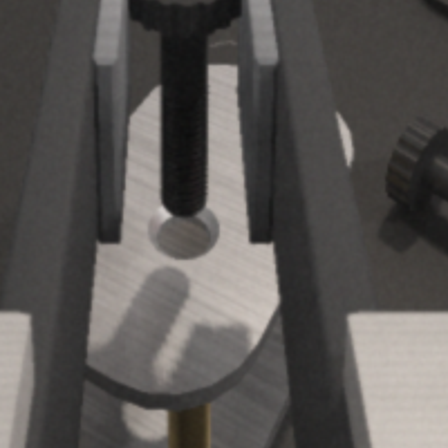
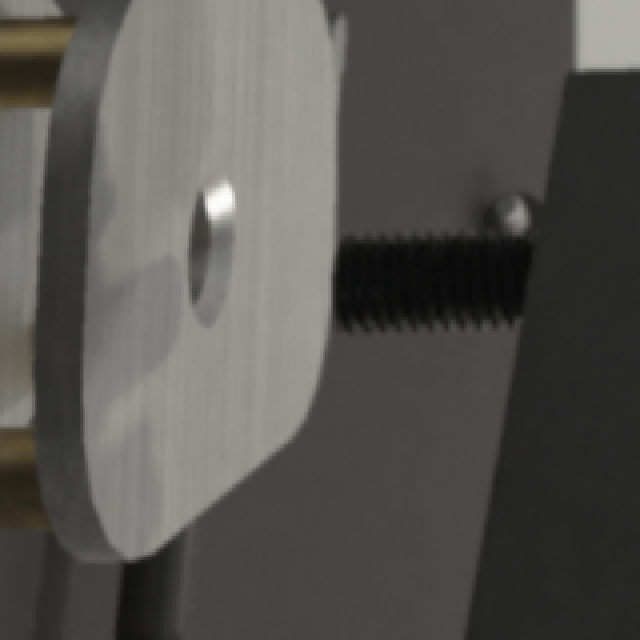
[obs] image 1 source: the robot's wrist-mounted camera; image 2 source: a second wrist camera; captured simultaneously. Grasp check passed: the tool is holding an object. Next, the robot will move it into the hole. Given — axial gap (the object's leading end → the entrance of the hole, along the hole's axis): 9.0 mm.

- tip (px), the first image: (184, 200)
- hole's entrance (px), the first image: (183, 229)
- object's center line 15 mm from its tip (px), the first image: (184, 101)
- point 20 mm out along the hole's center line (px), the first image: (183, 104)
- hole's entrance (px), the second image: (212, 246)
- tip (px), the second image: (340, 284)
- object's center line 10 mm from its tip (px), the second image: (505, 279)
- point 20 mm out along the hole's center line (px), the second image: (530, 236)
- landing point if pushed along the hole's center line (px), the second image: (193, 288)
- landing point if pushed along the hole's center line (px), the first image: (183, 255)

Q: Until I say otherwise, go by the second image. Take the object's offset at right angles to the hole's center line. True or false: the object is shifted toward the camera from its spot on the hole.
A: True

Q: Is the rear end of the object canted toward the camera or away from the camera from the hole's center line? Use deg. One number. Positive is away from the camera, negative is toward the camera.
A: 0

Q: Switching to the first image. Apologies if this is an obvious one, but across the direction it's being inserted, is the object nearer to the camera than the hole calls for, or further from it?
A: nearer

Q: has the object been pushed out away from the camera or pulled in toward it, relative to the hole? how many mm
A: pulled in toward the camera, 4.1 mm
